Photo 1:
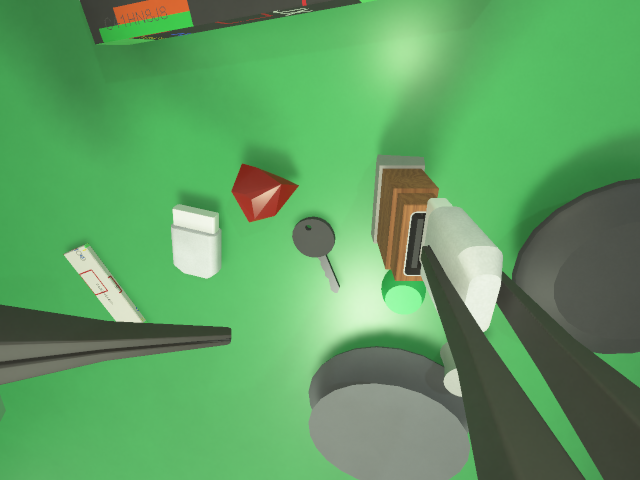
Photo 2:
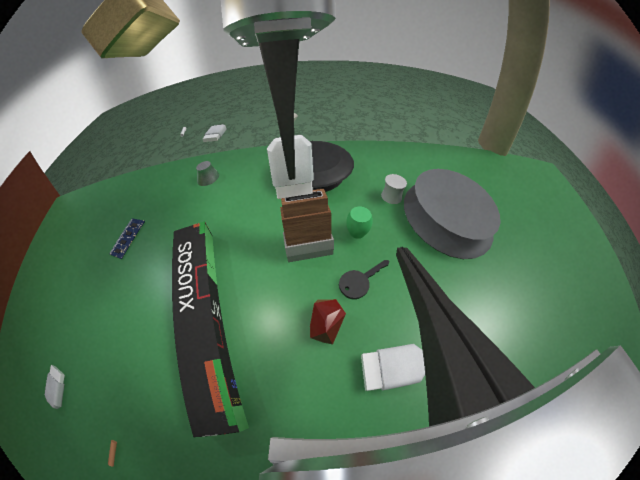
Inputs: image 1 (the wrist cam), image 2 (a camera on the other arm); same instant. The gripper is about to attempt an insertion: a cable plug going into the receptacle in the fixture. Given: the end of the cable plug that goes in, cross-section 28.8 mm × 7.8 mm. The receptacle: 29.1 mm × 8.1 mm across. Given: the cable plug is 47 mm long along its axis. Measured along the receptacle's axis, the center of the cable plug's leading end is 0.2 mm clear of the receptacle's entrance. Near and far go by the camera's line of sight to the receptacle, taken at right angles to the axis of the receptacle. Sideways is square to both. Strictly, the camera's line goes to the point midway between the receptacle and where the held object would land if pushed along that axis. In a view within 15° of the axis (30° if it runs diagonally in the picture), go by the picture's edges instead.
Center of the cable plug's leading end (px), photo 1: (432, 231)
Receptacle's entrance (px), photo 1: (417, 245)
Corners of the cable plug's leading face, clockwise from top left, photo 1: (428, 197), (448, 197), (437, 261), (418, 261)
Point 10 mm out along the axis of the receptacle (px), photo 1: (424, 257)
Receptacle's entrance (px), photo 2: (303, 196)
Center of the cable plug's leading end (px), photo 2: (294, 194)
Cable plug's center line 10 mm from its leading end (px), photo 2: (293, 183)
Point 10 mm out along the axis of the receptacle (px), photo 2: (302, 185)
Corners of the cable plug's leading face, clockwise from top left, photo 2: (276, 194), (311, 189), (313, 193), (277, 199)
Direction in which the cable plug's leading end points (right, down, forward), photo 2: [0.04, 0.74, 0.67]
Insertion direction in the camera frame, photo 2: [0.04, 0.74, 0.67]
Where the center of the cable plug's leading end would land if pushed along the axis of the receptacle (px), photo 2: (294, 194)
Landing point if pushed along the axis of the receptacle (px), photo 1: (432, 231)
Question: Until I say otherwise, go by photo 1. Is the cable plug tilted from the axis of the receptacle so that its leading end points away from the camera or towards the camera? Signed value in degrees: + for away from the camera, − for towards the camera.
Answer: 0
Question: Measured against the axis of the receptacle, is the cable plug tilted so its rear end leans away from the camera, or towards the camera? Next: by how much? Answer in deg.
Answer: 0°
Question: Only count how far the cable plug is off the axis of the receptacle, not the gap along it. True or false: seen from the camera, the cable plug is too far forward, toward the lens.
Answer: True
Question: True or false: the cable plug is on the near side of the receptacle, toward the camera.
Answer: True
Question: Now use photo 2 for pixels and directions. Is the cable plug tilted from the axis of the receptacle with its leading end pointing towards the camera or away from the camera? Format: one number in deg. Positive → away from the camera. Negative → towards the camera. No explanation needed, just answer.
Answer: 0
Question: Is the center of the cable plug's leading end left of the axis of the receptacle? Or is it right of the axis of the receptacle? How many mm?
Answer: Left, 6.9 mm
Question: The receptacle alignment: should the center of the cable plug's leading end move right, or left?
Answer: Right
